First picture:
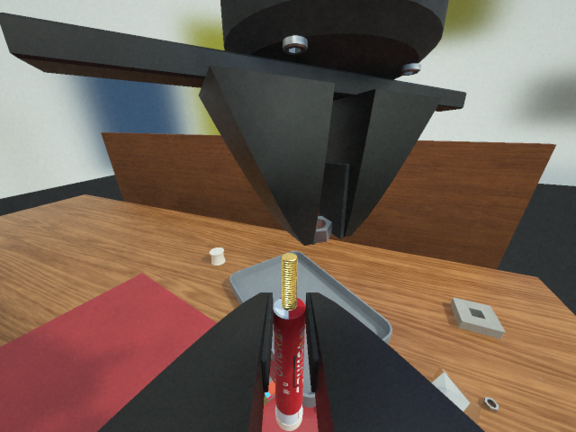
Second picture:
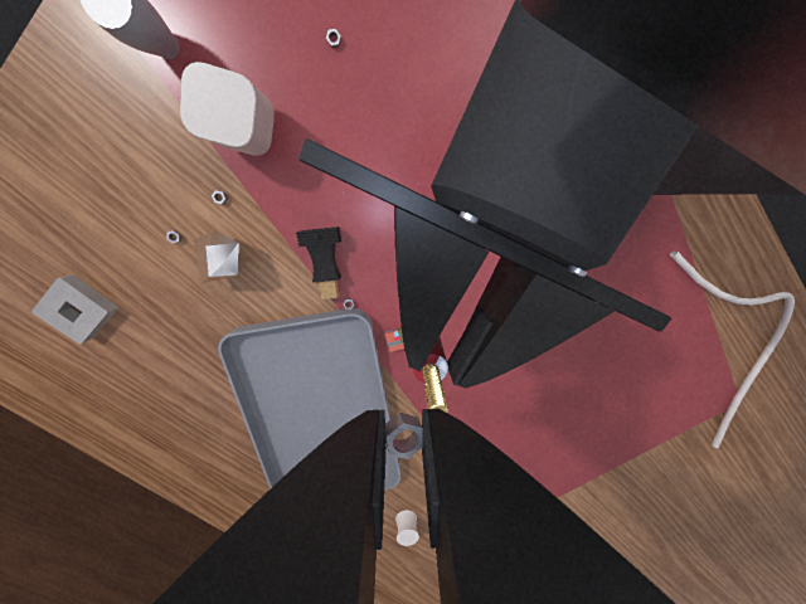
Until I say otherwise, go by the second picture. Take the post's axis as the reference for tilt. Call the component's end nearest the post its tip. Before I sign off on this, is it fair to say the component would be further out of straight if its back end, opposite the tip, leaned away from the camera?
No

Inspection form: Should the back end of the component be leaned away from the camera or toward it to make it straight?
The back end should be leaned 7° away from the camera.

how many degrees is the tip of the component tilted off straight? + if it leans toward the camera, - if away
-7°

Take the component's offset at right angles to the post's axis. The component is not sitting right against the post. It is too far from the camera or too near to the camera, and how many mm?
Too near to the camera, by 2 mm.

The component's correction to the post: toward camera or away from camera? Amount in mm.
Away from camera, 2 mm.

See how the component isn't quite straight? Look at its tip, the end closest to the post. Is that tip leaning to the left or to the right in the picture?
Left

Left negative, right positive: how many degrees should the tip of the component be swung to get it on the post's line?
12°

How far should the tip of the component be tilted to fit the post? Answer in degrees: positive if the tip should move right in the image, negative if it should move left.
+12°

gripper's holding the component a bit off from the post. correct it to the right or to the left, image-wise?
to the right

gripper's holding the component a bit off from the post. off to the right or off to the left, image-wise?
to the left

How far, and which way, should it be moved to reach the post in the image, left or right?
11 mm right
